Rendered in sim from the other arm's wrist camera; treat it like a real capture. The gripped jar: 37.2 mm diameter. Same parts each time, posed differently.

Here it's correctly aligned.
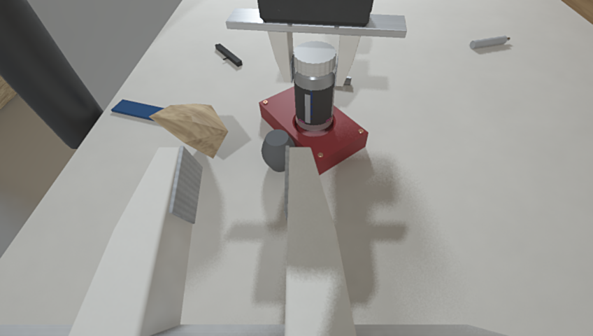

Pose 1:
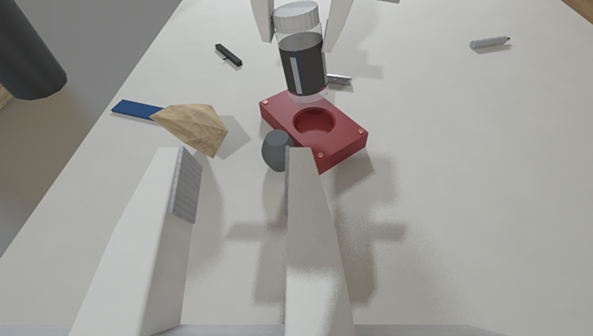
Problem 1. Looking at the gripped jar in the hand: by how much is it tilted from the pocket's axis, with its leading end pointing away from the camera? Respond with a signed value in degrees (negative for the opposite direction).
-6
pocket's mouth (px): (314, 121)
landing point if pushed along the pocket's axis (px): (309, 120)
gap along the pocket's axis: 34 mm

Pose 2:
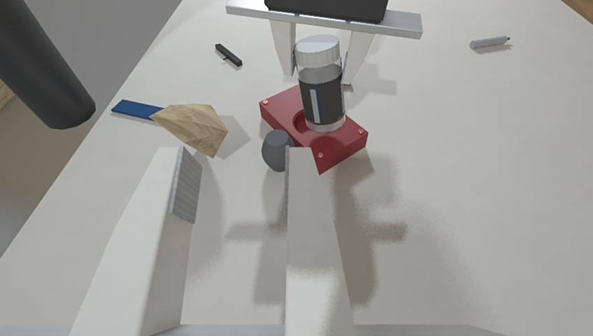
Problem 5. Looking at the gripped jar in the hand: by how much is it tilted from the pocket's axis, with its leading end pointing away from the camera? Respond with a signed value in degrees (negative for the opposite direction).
-7
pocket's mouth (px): (314, 121)
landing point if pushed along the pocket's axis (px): (325, 132)
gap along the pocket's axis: 15 mm

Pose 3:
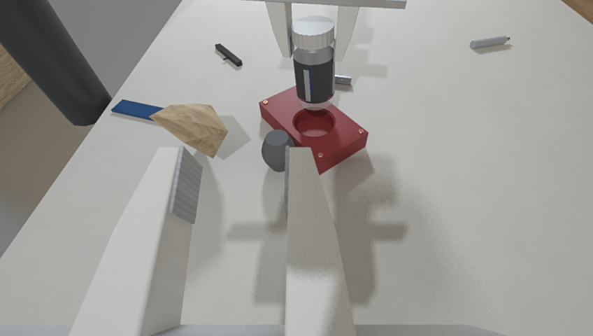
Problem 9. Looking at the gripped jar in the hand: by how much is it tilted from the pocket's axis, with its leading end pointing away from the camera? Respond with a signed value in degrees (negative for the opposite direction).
-1
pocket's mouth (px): (314, 121)
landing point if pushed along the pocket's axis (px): (315, 112)
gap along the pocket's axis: 17 mm

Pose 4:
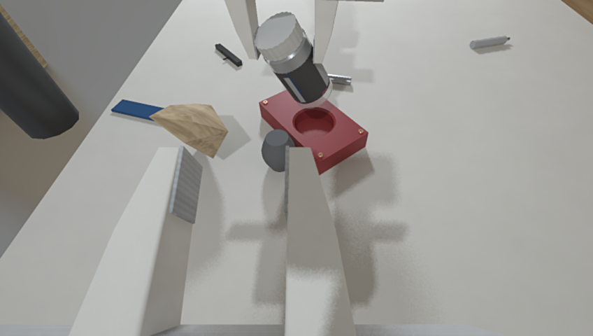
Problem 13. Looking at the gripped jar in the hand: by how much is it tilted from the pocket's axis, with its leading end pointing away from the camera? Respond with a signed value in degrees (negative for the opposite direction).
13
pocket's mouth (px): (314, 121)
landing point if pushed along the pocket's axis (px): (314, 121)
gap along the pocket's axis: 35 mm

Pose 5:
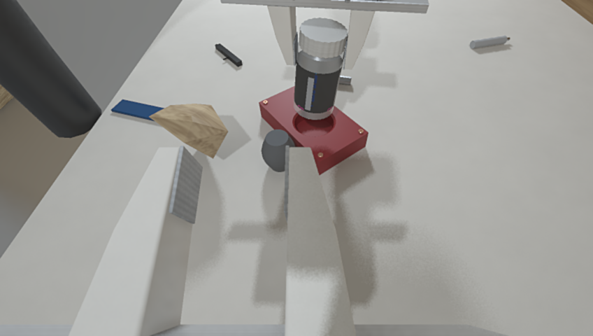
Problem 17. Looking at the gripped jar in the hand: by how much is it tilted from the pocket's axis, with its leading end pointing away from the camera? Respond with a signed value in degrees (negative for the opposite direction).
1
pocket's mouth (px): (314, 121)
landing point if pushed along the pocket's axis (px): (313, 127)
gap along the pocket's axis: 26 mm

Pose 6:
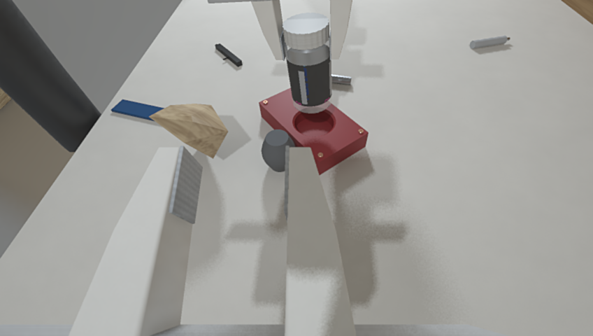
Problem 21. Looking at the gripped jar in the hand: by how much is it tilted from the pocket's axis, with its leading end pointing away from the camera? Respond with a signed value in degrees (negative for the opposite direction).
-1
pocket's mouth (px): (314, 121)
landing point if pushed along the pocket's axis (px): (312, 122)
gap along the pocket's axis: 26 mm

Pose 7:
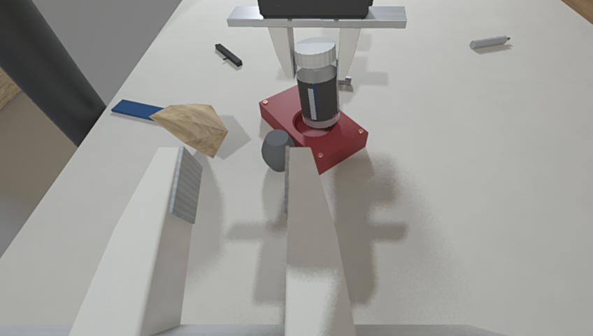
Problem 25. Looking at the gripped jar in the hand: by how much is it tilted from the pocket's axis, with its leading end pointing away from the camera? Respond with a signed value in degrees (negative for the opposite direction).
-6
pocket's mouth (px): (314, 121)
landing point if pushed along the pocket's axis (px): (321, 121)
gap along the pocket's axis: 5 mm
